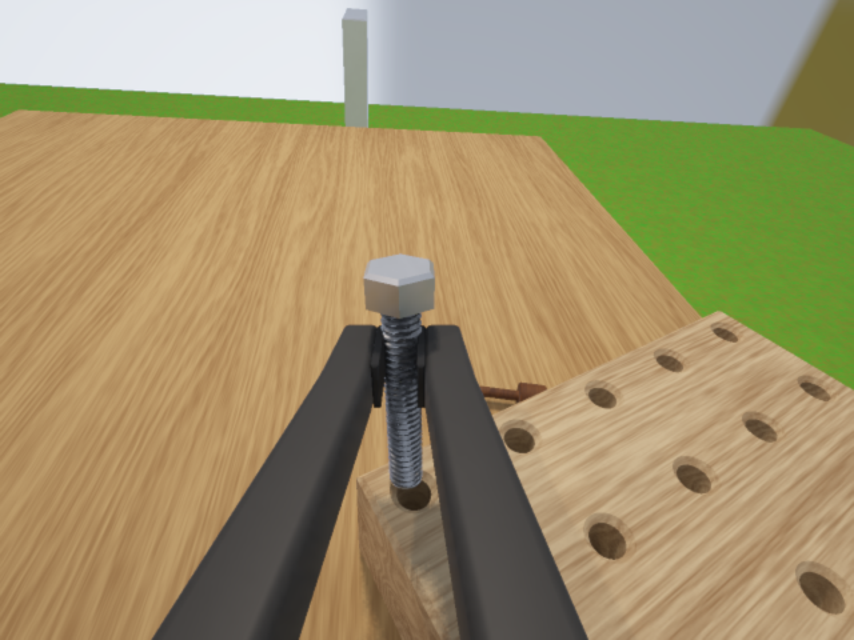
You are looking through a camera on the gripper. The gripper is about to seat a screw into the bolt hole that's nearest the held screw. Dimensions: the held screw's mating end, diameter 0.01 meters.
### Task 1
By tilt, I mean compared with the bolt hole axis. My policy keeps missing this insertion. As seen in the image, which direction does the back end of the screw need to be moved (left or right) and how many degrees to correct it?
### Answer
Right, 5 degrees
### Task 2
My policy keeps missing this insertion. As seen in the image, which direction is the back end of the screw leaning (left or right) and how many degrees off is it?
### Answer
Left, 5 degrees
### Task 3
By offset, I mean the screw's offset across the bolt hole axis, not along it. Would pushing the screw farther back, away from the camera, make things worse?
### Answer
Yes
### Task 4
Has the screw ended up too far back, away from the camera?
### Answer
Yes
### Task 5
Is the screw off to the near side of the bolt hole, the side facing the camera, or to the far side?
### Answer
far
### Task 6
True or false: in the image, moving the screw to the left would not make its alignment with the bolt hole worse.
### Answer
False
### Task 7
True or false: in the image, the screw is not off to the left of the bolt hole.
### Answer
False
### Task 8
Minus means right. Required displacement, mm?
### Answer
-2.8 mm
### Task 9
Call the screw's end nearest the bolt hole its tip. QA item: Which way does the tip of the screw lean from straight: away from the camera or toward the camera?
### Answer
The tip leans 10° toward the camera.
